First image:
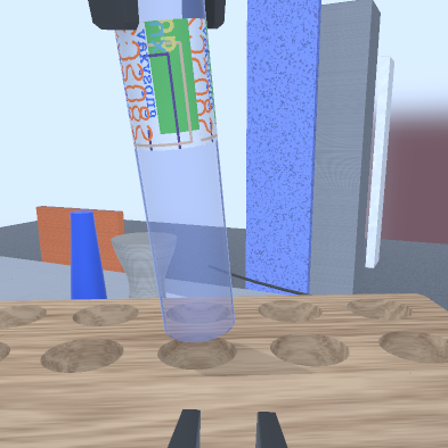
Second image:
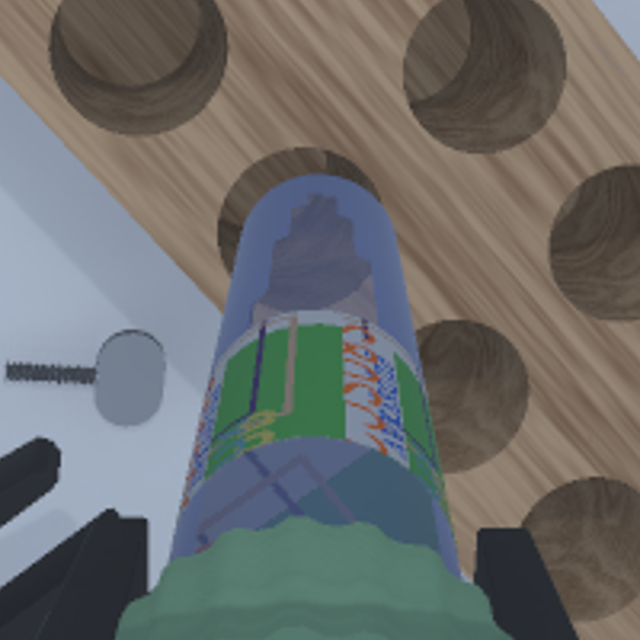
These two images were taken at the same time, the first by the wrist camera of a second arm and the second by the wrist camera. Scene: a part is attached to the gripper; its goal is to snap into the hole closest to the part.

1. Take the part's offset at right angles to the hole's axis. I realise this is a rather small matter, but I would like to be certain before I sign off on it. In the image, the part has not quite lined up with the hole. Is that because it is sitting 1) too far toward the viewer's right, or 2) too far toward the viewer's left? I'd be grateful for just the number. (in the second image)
1

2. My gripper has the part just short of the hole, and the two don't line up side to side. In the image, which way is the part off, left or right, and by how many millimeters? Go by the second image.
Right, 1.2 mm

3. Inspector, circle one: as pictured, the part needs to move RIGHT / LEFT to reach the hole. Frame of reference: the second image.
Left

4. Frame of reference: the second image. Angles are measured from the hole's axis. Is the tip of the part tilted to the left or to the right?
The tip is tilted to the right.
